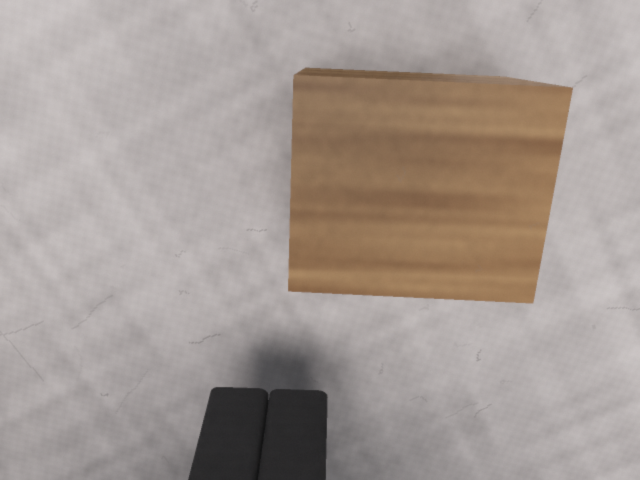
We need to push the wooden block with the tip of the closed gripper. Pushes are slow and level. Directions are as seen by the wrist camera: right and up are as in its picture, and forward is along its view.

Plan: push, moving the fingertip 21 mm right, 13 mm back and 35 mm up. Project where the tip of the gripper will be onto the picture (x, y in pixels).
[393, 229]

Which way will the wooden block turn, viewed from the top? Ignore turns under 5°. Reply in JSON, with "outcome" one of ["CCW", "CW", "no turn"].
{"outcome": "no turn"}

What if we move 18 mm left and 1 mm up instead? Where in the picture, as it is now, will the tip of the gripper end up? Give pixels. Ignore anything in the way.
[174, 411]

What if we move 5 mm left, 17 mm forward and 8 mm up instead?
[256, 356]

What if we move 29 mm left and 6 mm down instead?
[114, 451]
